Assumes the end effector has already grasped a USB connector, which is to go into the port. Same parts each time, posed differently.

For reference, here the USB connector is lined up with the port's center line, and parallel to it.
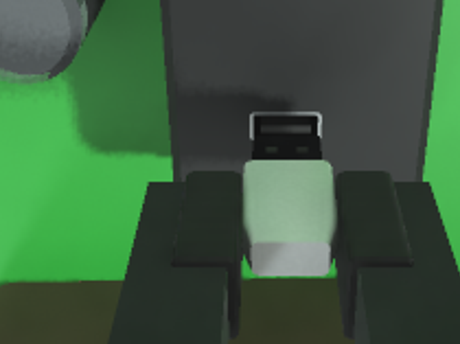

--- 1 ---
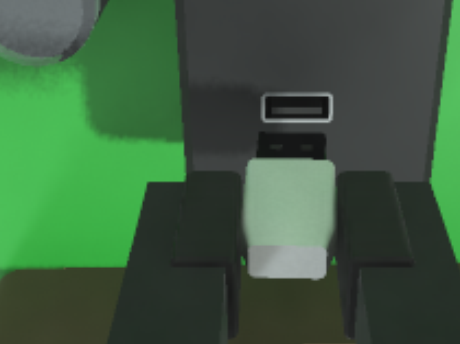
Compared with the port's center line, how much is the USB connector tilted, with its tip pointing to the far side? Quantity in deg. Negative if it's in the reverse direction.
-2
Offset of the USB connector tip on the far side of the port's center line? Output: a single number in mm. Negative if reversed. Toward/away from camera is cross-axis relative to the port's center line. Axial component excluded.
1.8
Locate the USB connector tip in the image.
(292, 143)
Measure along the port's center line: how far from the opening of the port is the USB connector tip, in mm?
11.0 mm

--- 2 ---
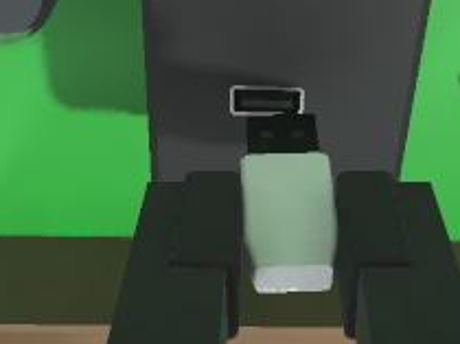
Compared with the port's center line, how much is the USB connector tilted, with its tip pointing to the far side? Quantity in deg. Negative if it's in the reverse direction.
-9
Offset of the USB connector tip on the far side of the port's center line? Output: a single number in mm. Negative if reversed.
0.2
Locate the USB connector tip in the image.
(280, 123)
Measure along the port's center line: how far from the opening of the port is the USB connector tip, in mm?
7.7 mm

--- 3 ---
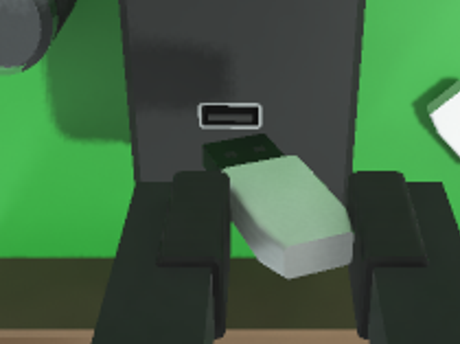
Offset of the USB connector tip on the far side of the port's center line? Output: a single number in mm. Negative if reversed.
-7.8
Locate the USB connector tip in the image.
(233, 149)
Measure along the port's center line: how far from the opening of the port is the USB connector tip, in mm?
30.7 mm

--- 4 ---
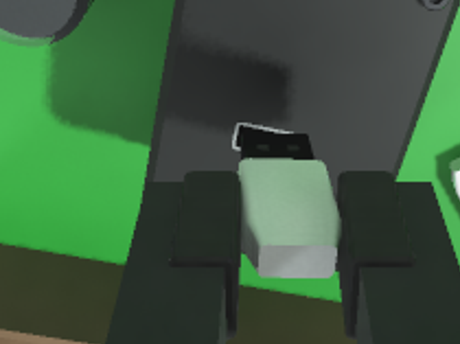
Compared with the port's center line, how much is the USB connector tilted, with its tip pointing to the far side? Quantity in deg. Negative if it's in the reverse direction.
-2
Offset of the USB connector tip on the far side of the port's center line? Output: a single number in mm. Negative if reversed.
-5.0
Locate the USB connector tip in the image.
(273, 143)
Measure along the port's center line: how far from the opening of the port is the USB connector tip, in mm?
10.6 mm

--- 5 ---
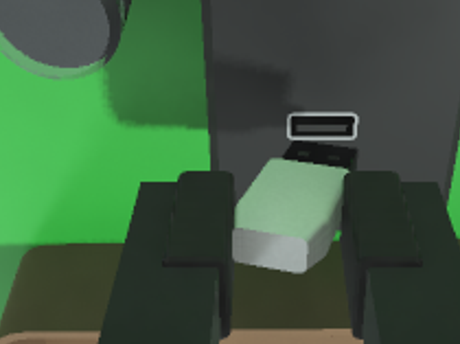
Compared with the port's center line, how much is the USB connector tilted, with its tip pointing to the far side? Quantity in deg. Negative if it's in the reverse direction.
13
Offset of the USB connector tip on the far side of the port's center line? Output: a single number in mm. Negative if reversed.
-1.7
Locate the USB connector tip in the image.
(325, 155)
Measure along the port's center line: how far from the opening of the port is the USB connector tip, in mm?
11.9 mm

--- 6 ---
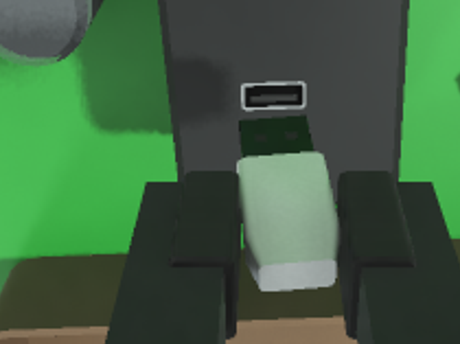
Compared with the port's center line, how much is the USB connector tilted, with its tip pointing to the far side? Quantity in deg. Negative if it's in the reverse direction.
-12
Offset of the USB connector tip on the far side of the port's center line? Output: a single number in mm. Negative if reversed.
-5.7
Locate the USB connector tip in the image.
(272, 127)
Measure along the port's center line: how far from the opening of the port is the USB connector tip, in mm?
27.0 mm

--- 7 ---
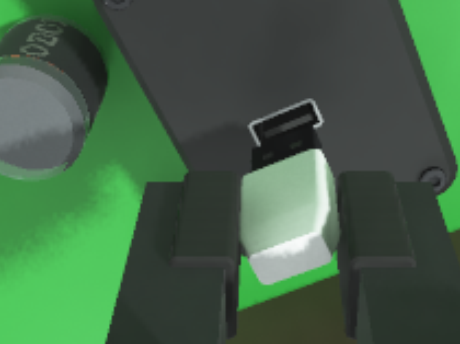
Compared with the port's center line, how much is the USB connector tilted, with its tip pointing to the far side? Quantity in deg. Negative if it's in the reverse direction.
0
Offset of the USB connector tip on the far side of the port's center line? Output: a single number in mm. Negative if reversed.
-0.1
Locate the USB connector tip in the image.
(286, 146)
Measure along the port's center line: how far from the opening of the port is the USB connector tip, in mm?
9.5 mm
